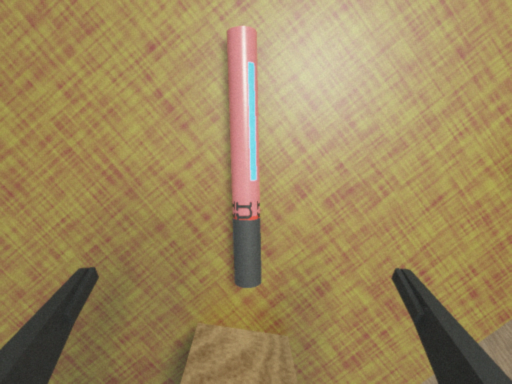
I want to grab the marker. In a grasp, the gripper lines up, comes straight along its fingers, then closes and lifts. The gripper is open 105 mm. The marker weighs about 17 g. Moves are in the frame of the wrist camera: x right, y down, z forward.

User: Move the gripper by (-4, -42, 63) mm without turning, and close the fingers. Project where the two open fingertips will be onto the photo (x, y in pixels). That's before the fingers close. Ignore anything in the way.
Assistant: (150, 166) and (334, 169)

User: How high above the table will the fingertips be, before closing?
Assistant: 6 mm

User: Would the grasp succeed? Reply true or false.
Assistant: true

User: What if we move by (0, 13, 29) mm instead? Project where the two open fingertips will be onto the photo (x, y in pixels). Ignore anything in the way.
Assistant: (133, 281) and (362, 282)

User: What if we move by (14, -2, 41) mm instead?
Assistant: (172, 245) and (382, 246)
